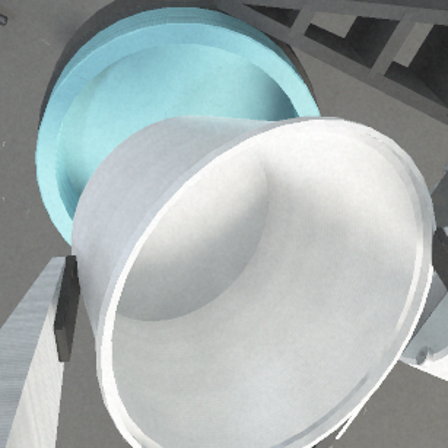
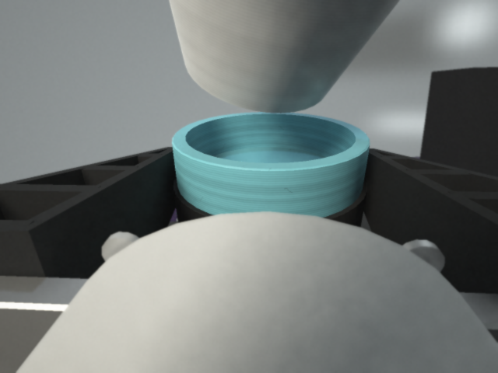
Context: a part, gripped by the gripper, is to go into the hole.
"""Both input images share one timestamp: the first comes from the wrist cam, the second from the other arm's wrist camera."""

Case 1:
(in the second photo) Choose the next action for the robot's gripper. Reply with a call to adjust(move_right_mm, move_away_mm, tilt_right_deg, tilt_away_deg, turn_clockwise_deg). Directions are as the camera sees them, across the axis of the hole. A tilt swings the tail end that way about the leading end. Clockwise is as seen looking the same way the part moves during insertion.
adjust(3.5, -0.2, -12, 24, 0)
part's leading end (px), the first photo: [175, 223]
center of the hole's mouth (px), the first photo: [180, 168]
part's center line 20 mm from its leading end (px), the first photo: [229, 267]
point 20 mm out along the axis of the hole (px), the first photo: [183, 207]
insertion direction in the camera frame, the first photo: [0.01, -0.43, 0.90]
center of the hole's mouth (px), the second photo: [269, 132]
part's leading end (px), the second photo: [258, 66]
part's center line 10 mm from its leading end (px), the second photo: [265, 34]
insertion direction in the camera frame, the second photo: [0.01, 0.90, 0.44]
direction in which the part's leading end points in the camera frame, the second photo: [-0.17, 0.62, 0.77]
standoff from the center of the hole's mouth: 21 mm
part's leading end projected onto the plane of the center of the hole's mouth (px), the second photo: [258, 132]
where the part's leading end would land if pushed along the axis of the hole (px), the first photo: [173, 180]
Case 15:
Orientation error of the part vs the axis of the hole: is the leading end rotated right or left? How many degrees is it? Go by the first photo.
27° left
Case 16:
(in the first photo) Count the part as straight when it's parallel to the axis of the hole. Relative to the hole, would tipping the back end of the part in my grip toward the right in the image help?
No
